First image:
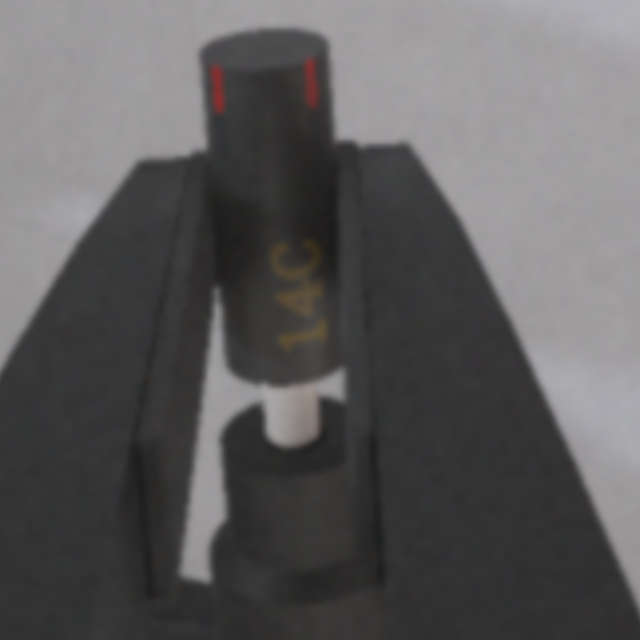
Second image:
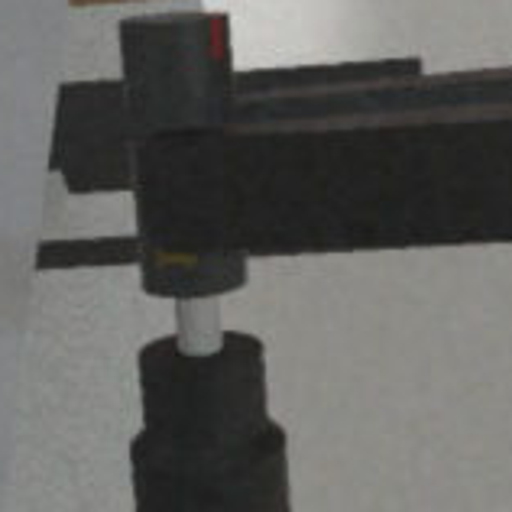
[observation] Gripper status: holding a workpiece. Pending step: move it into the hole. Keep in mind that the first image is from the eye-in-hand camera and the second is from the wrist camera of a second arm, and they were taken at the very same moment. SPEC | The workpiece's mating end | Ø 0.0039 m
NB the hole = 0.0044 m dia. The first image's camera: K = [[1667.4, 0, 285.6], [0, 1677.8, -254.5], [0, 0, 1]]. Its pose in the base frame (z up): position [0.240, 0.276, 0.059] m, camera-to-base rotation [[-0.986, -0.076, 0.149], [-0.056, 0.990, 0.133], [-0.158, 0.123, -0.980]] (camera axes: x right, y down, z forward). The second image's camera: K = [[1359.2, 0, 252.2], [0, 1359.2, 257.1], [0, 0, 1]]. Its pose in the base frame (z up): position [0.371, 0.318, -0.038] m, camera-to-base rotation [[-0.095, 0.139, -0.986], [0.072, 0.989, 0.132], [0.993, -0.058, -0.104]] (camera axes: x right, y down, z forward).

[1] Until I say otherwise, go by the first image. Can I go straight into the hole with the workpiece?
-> Yes. It's lined up and straight, so guide it straight in.
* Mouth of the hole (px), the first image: (295,433)
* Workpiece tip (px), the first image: (293,432)
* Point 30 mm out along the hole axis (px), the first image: (265,39)
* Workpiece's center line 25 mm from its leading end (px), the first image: (268,104)
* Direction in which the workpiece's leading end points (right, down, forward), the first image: [0.07, 0.99, 0.13]
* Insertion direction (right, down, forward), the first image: [0.07, 0.99, 0.13]
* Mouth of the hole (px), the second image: (200,349)
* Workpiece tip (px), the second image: (200,348)
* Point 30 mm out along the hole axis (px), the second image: (173,8)
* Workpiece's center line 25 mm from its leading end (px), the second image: (177,67)
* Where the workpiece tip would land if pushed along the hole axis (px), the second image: (200,350)
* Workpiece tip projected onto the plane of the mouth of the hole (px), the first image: (293,434)
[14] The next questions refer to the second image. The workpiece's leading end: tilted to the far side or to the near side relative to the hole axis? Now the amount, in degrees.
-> 0 degrees
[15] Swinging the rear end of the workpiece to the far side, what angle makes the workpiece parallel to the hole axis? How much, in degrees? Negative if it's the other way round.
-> 0
